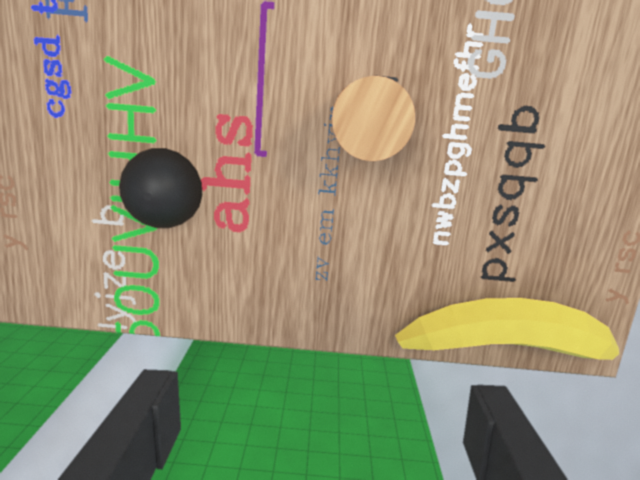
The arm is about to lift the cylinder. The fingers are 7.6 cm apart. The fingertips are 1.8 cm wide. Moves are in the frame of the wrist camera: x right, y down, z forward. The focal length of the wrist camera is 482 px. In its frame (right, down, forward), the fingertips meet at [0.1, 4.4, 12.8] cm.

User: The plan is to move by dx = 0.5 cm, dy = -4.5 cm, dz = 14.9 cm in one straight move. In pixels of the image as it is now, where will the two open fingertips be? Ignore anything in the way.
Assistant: [263, 235] and [395, 240]

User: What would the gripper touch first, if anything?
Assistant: Nothing
